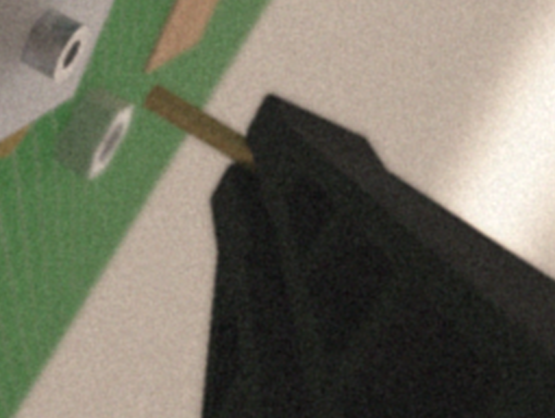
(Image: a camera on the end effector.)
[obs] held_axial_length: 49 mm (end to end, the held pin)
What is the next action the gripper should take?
Tilt the held pin's tail end 2° up in the image and 2° away from the camera, pivoting on its tip. Then guide it straight in.

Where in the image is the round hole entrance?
(71, 54)

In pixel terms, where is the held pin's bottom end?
(150, 95)

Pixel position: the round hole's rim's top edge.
(79, 39)

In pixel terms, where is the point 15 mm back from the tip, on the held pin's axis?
(233, 145)

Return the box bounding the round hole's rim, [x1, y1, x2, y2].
[62, 39, 80, 68]

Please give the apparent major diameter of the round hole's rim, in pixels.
32 px

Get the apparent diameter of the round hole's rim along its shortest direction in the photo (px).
9 px

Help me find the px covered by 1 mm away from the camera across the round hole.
1.8

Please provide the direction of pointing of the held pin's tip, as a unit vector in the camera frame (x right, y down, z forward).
[-0.84, -0.48, 0.24]

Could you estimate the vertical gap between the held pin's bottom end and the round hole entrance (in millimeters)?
14.2 mm

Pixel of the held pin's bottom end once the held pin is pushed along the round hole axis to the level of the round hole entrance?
(72, 52)
